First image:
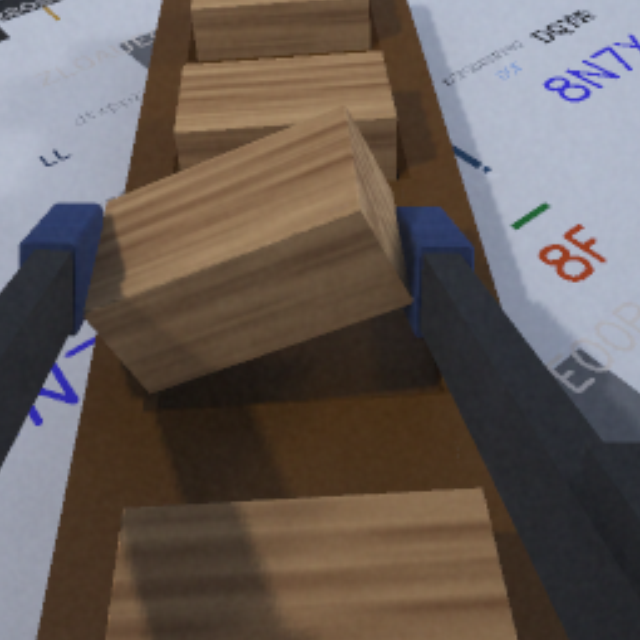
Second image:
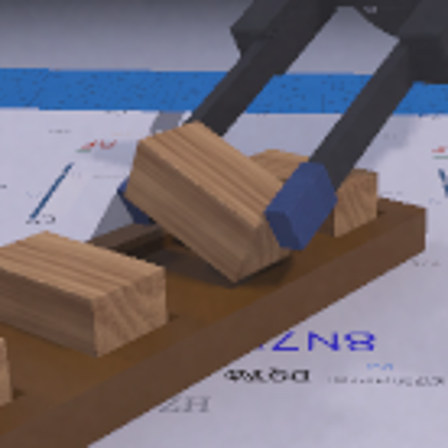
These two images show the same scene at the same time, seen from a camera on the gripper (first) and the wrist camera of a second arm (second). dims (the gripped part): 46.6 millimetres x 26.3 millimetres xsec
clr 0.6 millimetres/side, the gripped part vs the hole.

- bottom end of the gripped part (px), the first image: [276, 289]
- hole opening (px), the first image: [296, 327]
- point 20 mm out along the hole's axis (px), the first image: [289, 244]
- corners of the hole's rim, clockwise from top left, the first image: [169, 278], [419, 262], [445, 383], [155, 401]
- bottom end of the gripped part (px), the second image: [206, 226]
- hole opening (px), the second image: [200, 254]
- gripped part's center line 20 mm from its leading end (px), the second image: [223, 173]
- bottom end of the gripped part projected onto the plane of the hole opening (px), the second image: [207, 256]
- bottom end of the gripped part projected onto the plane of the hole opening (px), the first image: [280, 328]
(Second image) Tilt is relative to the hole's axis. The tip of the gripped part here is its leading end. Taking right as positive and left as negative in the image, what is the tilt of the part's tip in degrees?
-16°
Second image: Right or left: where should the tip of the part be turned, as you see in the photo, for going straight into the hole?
right
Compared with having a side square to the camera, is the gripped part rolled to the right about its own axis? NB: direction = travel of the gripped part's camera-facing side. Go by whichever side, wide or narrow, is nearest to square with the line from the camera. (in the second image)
no
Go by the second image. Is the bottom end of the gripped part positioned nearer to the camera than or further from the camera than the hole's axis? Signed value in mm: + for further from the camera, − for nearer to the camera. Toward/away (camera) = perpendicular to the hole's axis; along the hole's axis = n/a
-1.8
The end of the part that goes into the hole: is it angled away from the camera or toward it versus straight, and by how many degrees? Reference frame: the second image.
Away from the camera, 15°
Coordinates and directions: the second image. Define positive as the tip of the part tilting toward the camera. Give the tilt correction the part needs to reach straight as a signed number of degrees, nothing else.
15
